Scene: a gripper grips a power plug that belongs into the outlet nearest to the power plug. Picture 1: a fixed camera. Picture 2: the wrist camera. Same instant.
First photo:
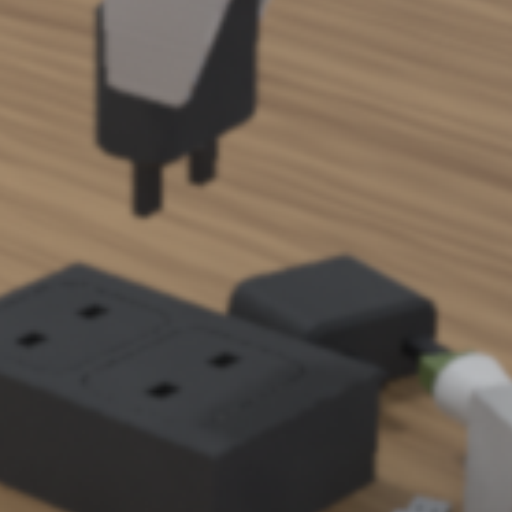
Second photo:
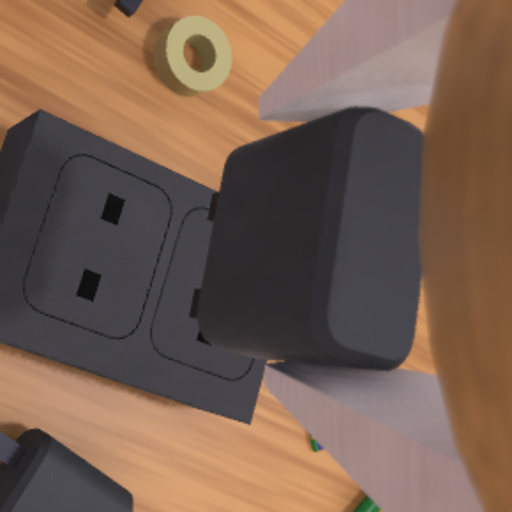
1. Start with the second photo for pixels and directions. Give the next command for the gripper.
Tilt the power plug's tail end 2° down in the image, pivoting on its tip. Turn it 5° clockwise, as seen from its tail end. Move the power plug 4.3 mm up in the image and 6.6 mm closer to the camera. Then guide it straight in.
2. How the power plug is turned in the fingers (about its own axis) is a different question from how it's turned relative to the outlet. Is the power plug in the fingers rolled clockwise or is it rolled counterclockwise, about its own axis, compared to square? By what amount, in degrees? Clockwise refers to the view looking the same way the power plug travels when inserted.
17° clockwise
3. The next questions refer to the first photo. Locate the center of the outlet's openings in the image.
(193, 375)
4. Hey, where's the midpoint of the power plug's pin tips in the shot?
(174, 197)
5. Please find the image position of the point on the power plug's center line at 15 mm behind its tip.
(176, 136)
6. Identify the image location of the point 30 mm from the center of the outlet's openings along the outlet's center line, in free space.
(197, 253)
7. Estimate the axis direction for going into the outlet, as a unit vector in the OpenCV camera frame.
[0.01, 0.95, 0.31]
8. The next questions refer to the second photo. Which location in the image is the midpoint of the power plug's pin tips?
(207, 256)
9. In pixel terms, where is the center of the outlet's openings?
(101, 246)
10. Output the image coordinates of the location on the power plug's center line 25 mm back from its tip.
(280, 247)
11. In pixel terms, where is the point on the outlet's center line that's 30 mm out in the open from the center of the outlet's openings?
(155, 241)
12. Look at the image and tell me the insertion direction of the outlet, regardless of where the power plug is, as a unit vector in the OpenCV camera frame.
[-0.38, 0.07, 0.92]
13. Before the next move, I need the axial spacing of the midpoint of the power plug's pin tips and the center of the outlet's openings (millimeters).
40.8
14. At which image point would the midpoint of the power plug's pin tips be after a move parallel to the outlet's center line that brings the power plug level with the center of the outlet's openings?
(123, 261)
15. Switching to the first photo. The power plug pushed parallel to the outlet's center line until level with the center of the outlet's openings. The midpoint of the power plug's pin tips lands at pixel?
(170, 363)
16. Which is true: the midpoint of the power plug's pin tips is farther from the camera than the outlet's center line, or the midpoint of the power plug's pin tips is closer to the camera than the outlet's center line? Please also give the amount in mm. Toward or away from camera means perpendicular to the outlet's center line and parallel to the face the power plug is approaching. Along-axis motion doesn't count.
5.8 mm farther
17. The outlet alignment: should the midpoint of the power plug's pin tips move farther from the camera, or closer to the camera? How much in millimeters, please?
5.8 mm closer
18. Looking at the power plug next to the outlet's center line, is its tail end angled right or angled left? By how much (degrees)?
0°
